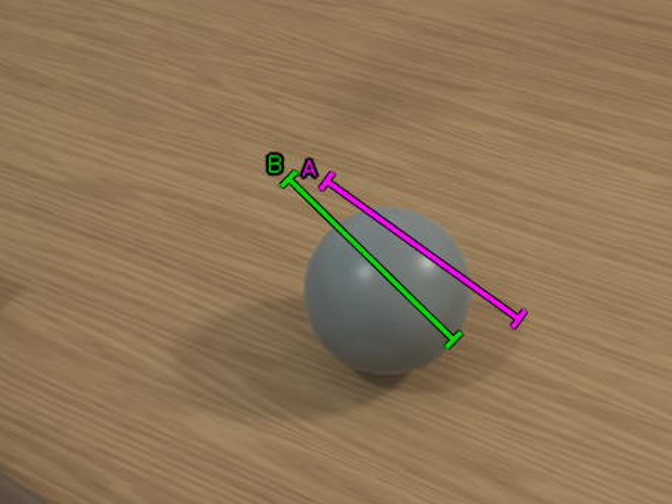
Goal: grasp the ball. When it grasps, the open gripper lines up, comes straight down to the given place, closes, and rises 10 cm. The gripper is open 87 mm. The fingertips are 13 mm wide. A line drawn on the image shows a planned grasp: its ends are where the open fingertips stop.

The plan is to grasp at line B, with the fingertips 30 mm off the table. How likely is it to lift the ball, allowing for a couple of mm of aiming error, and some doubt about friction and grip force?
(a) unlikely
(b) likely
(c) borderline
b
